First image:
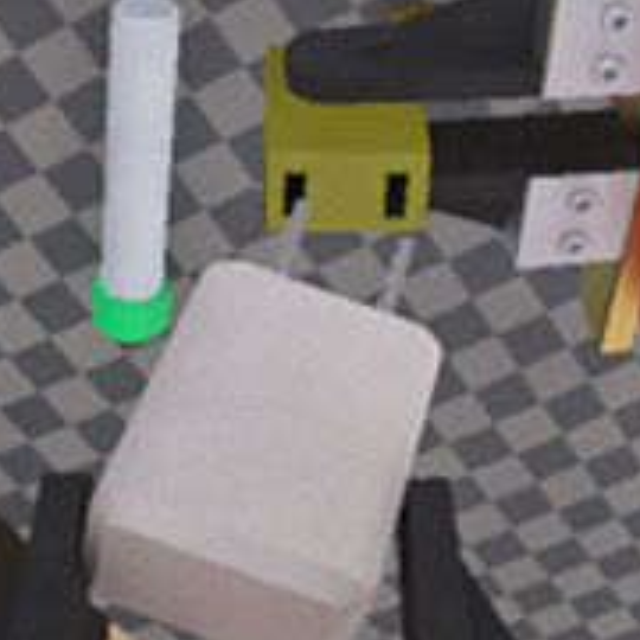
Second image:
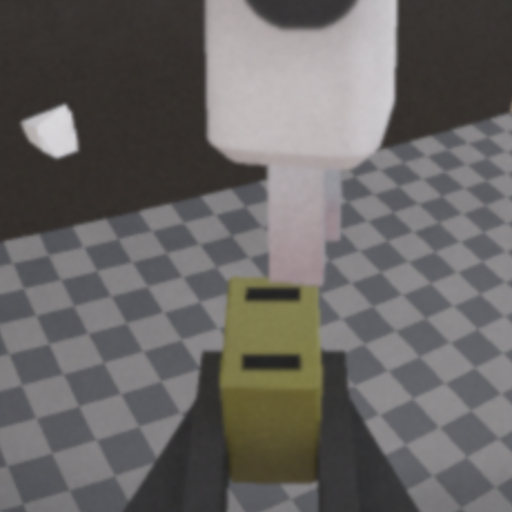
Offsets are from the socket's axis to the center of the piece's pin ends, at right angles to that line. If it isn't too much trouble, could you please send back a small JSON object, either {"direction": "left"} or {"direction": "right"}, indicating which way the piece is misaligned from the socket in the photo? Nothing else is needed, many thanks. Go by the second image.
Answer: {"direction": "right"}
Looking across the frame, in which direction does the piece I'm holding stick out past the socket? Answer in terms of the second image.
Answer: To the right.
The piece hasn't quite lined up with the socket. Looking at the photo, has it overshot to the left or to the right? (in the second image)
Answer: It has overshot to the right.
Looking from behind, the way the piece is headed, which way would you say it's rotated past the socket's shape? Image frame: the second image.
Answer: Clockwise.
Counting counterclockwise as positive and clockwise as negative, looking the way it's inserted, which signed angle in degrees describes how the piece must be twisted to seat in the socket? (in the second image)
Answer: 12°
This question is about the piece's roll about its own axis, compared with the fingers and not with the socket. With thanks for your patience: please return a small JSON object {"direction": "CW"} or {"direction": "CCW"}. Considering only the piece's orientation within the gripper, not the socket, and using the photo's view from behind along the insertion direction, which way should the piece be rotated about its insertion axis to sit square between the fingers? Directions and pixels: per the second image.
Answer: {"direction": "CCW"}
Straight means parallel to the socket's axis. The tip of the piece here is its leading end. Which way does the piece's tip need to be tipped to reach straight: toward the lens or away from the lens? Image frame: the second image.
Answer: Away from the lens, by 16°.
